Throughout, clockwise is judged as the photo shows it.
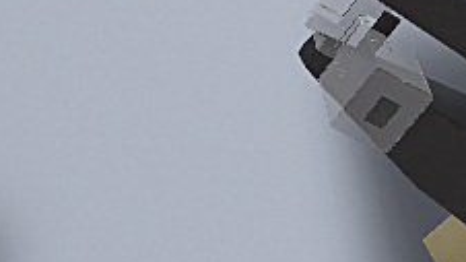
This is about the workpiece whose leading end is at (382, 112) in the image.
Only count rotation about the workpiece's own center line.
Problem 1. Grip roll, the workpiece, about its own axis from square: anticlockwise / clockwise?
anticlockwise
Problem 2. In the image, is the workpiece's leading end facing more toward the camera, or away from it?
toward
